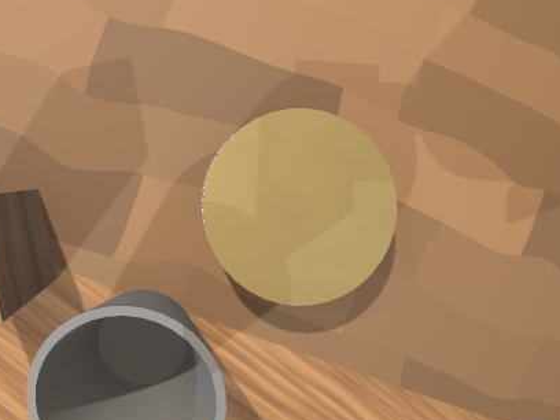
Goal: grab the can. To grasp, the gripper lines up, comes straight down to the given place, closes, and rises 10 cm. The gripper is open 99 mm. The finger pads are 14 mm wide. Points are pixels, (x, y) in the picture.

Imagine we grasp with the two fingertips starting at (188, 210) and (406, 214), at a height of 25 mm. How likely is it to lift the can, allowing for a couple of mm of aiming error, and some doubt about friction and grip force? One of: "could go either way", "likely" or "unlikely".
likely
